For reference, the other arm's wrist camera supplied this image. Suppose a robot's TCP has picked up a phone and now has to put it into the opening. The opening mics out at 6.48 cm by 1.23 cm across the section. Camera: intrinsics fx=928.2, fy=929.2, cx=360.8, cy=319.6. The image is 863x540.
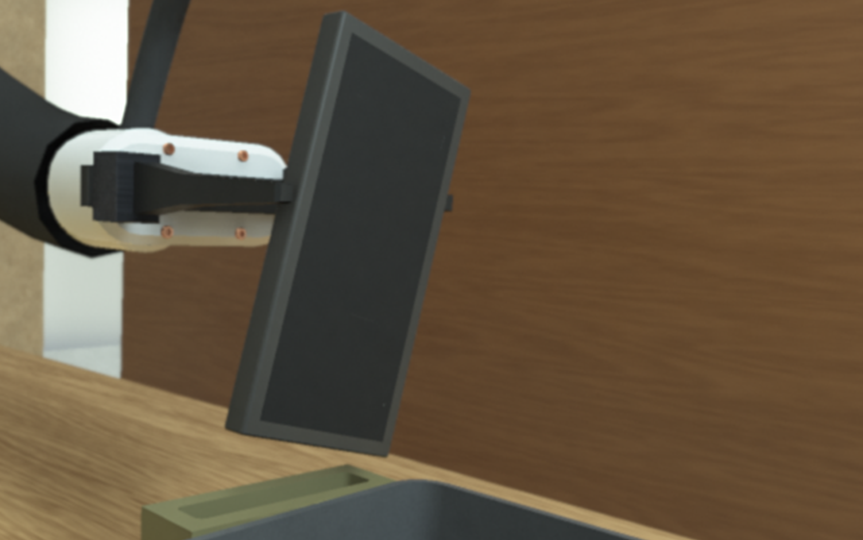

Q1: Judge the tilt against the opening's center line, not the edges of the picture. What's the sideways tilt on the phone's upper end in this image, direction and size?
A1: Right, 10.9°

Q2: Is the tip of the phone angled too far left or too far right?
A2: Too far left

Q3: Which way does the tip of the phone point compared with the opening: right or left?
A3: Left

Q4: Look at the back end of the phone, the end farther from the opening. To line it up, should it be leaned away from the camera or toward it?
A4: Toward it

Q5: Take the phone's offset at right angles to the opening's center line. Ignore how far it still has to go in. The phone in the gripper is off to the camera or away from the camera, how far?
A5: Away from the camera, 14 mm.

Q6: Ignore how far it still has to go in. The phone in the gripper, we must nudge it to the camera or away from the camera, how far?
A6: To the camera, 14 mm.

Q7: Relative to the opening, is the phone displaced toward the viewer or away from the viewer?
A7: Away from the viewer

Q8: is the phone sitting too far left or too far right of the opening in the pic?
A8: too far right

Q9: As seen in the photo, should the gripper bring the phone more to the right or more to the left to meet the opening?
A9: It should bring it more to the left.

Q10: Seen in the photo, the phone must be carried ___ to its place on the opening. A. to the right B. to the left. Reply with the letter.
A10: B
